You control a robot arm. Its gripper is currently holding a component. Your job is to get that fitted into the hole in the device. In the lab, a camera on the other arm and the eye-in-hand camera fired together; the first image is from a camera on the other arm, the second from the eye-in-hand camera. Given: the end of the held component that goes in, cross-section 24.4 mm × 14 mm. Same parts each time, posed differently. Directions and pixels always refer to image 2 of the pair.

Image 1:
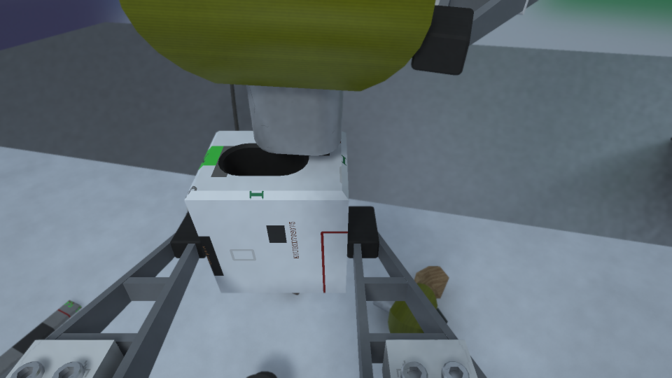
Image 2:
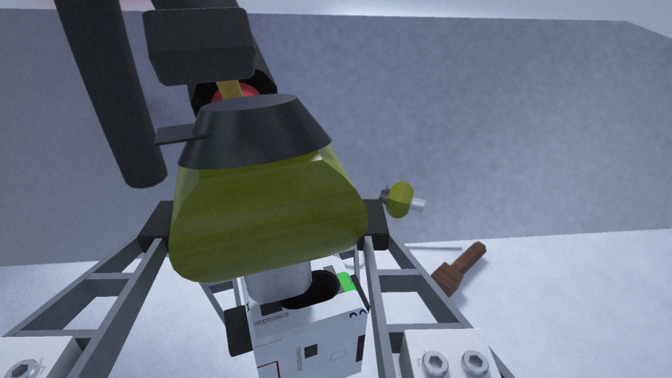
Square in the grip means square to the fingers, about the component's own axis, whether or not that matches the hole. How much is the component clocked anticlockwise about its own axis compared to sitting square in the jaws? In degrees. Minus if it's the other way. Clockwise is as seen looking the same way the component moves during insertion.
15.3

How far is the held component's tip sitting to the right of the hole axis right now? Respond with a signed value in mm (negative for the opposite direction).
-10.3

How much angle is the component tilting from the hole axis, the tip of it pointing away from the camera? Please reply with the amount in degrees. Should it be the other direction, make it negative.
0.0

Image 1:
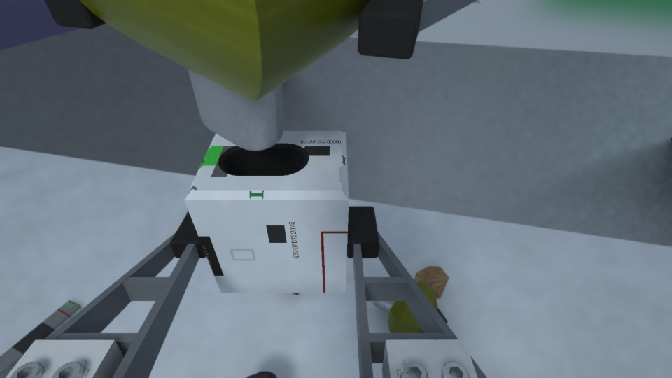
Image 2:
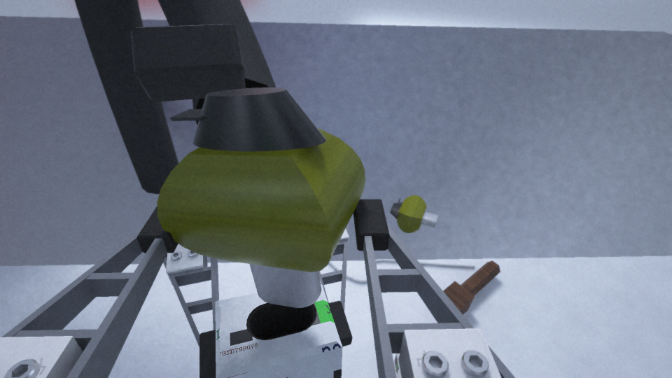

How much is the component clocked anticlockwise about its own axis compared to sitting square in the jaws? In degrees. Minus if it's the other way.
-19.3

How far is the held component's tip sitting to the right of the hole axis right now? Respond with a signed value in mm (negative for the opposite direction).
3.8

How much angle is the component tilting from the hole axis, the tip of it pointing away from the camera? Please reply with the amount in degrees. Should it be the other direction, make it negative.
-8.0

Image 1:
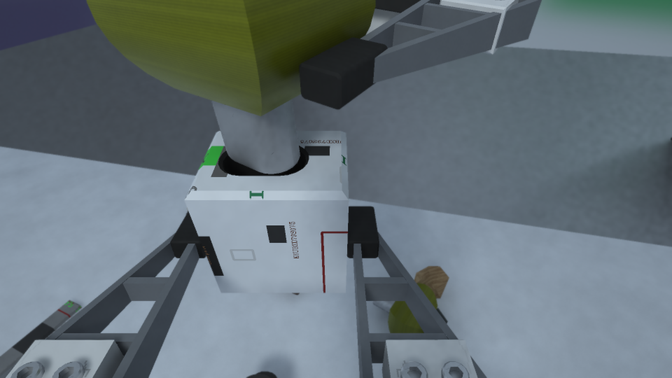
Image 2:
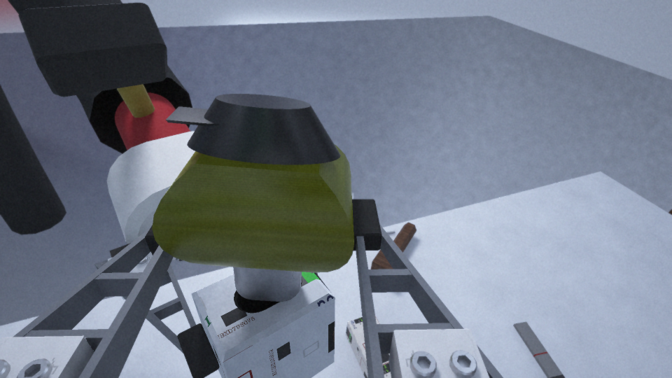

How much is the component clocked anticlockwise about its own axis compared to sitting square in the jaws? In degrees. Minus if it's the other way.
-2.1

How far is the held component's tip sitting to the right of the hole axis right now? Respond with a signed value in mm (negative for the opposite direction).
0.0

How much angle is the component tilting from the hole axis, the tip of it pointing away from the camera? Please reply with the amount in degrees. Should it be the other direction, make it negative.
1.7
